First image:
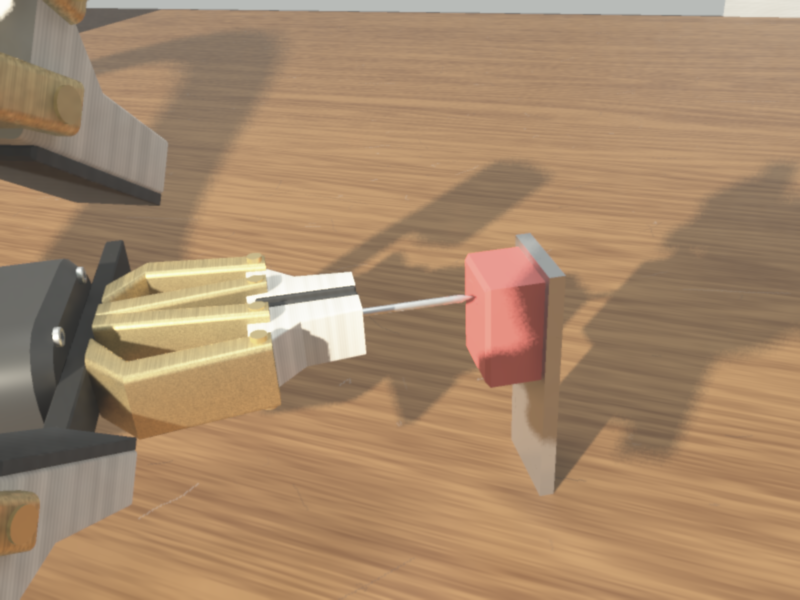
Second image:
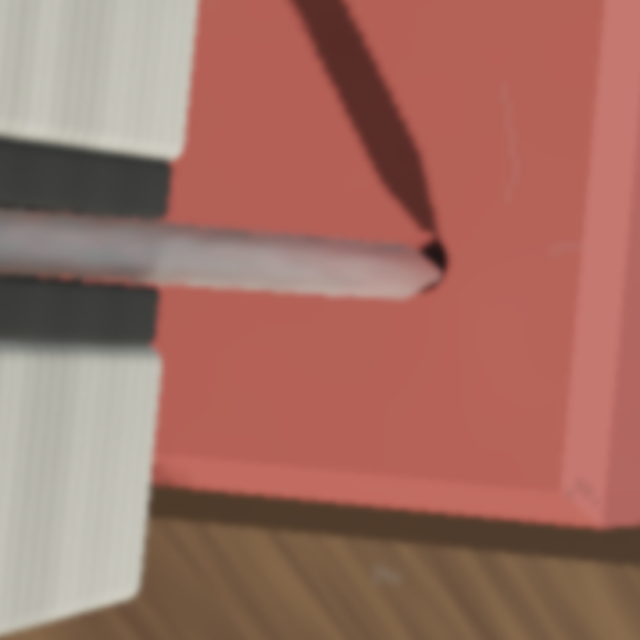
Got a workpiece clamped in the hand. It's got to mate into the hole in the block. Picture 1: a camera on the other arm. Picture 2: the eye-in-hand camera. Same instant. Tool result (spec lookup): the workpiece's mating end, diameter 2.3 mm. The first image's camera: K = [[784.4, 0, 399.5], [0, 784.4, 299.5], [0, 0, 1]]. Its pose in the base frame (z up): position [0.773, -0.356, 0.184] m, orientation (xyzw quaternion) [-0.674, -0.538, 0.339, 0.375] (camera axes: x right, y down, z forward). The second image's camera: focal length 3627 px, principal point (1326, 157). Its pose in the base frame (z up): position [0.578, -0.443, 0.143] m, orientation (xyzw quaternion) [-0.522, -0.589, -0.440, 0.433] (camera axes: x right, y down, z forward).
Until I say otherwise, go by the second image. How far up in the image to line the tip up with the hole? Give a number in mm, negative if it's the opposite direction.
0.4
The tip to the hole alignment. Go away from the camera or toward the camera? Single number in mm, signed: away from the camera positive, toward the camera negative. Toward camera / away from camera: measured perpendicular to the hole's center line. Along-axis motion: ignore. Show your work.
The second image: tip at (438, 274), hole at (420, 262)
The first image: tip at (472, 296), hole at (476, 300)
Let g be the gap along the axis, d the offset away from the second image's camera, and s the offset downward in the second image
s ≈ 0.4 mm
In the second image it looks -0.8 mm out along the axis: 0.46 g + 0.89 d = -0.8
In the first image it looks 1.0 mm out along the axis: 0.97 g + 0.12 d - 0.2 s = 1.0
Solving: g = 1.3 mm, d = -1.6 mm
=> 1.6
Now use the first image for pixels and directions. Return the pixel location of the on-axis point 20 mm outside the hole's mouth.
(410, 309)
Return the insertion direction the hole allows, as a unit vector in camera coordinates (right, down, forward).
[0.98, -0.14, 0.14]
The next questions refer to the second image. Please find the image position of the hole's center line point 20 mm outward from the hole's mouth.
(165, 240)
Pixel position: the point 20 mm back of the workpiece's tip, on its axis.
(183, 254)
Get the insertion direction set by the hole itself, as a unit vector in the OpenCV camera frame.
[0.23, 0.07, 0.97]
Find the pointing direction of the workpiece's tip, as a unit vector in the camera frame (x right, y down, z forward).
[0.23, 0.07, 0.97]
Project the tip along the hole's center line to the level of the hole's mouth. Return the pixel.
(453, 275)
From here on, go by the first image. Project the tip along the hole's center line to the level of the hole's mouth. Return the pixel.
(476, 296)
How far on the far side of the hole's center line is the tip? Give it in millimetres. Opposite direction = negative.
-1.2
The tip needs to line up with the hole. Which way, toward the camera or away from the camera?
Away
